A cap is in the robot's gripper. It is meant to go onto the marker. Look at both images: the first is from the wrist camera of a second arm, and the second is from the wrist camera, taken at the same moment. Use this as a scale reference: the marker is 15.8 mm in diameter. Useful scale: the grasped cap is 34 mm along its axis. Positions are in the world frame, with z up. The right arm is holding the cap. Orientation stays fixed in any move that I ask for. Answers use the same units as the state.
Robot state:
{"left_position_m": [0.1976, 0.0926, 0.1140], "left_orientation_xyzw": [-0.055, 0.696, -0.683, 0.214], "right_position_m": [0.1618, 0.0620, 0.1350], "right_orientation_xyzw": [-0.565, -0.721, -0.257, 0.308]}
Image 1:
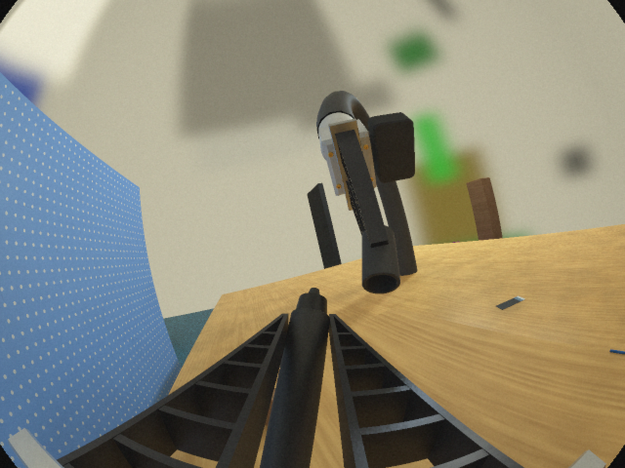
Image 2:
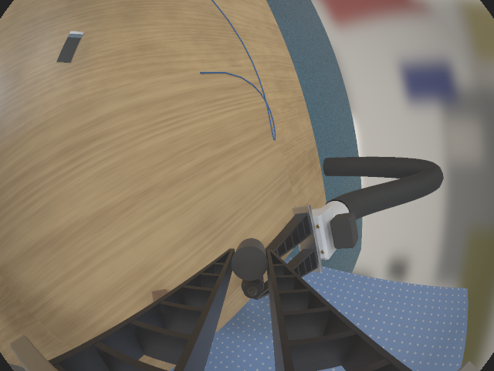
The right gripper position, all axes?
[0.1618, 0.0620, 0.1350]
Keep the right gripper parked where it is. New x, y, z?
[0.1618, 0.0620, 0.1350]
